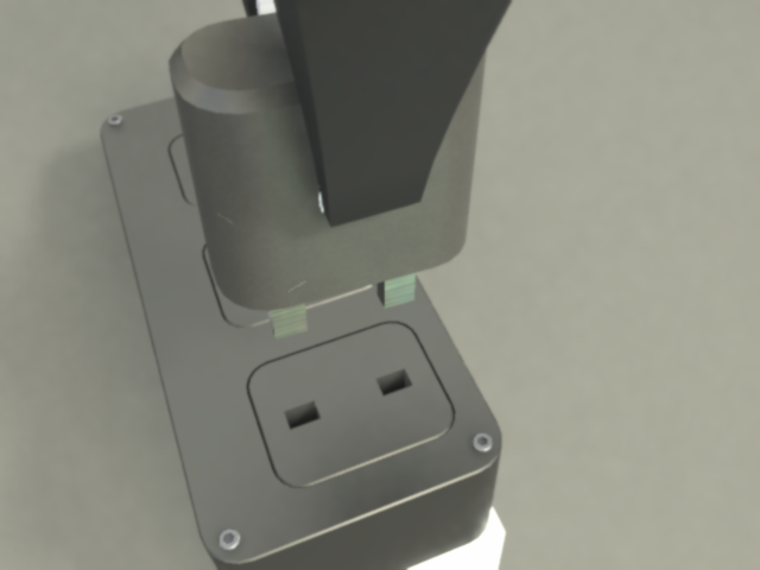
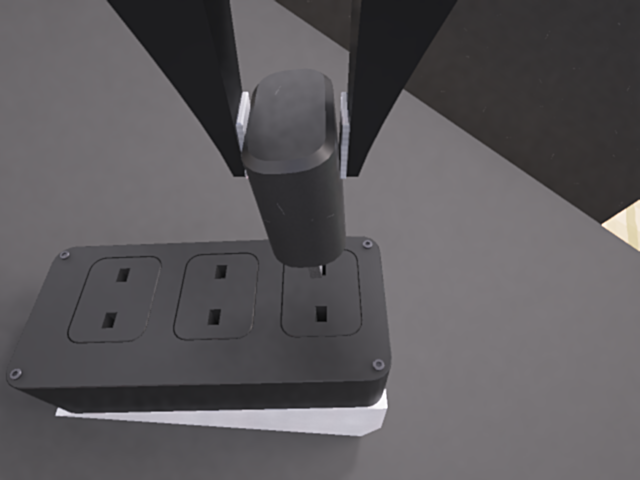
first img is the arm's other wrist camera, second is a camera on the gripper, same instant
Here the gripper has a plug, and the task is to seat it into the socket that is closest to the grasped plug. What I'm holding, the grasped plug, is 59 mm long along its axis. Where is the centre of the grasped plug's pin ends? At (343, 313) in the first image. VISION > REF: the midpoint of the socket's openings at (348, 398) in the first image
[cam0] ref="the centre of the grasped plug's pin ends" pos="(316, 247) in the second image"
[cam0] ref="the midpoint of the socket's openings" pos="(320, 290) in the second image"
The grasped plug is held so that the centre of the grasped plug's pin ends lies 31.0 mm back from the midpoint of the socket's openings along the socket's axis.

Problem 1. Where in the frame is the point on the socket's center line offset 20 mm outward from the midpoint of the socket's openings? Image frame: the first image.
(341, 348)
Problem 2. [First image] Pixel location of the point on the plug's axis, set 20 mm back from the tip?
(339, 237)
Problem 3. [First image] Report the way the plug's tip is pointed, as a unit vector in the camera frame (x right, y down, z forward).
[0.00, 0.70, 0.72]
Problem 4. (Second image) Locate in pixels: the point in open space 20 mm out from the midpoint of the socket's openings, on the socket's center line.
(318, 265)
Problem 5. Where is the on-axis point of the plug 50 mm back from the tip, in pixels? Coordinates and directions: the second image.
(294, 136)
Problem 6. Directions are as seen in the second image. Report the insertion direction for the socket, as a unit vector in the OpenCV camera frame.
[0.05, 0.58, 0.82]
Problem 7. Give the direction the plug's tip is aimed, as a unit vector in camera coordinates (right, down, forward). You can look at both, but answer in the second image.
[0.12, 0.63, 0.76]
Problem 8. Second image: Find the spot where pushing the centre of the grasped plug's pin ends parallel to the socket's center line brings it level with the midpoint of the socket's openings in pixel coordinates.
(320, 287)
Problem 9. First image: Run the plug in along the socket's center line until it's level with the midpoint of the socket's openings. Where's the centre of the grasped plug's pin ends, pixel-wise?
(354, 396)
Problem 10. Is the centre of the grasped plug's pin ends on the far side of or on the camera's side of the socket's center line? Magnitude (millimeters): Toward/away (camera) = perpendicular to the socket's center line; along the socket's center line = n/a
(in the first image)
Far side, 0.3 mm
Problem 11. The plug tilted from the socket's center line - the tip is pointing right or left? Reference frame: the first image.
Left
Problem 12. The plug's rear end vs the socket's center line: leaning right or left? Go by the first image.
Right
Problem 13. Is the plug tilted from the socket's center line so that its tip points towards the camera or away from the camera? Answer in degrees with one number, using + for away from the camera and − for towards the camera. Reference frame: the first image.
-5
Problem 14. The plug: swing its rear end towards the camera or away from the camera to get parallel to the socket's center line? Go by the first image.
Towards
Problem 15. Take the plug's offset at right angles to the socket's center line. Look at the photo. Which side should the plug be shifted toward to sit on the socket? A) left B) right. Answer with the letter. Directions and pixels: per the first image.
A
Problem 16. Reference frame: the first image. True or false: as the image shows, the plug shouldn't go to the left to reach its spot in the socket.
False
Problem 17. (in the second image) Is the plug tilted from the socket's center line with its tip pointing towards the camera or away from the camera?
Towards
